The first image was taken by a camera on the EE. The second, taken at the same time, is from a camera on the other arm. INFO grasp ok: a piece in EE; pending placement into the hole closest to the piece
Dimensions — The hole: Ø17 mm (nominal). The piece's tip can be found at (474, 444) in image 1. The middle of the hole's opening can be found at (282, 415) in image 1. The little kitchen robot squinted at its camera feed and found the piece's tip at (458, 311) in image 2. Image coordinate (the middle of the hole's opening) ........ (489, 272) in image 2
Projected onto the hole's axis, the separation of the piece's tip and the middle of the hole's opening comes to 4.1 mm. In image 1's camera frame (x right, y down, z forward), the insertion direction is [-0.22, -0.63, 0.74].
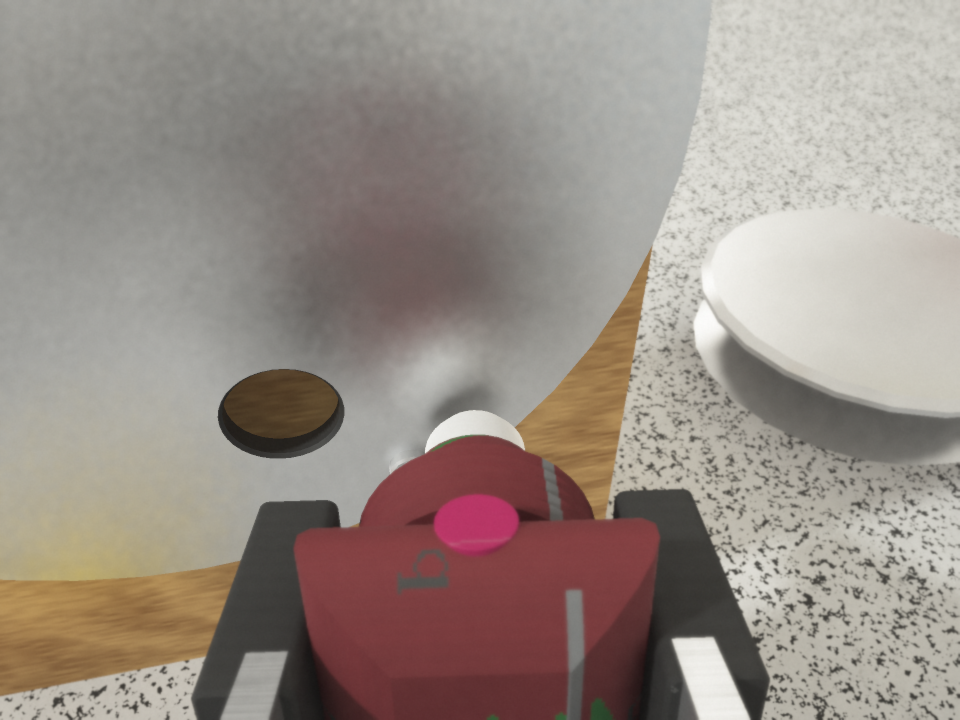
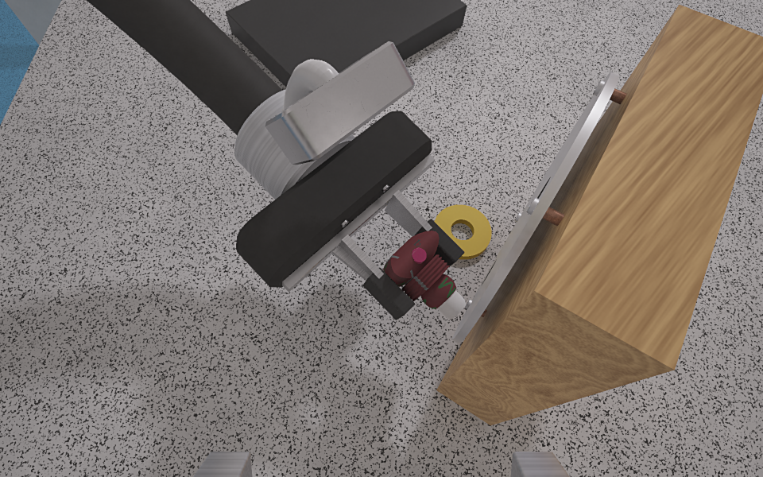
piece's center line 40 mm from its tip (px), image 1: (480, 647)
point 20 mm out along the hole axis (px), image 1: (286, 522)
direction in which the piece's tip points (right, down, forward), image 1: [-0.02, -0.47, 0.88]
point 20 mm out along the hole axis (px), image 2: (459, 255)
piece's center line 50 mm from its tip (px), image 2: (398, 251)
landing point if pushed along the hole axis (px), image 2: (464, 315)
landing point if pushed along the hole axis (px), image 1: (469, 426)
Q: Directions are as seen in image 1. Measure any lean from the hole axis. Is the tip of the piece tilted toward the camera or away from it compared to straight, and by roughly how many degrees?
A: Away from the camera, 13°
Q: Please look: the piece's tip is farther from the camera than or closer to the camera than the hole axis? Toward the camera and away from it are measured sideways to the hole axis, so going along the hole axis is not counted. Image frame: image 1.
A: farther
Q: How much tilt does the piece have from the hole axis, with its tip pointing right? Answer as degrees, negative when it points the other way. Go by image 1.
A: +10
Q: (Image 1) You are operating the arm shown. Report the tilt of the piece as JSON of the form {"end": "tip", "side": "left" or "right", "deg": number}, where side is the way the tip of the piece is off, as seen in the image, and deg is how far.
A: {"end": "tip", "side": "right", "deg": 10}
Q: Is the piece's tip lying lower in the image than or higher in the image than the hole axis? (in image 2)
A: lower
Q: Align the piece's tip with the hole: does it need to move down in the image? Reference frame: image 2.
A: no
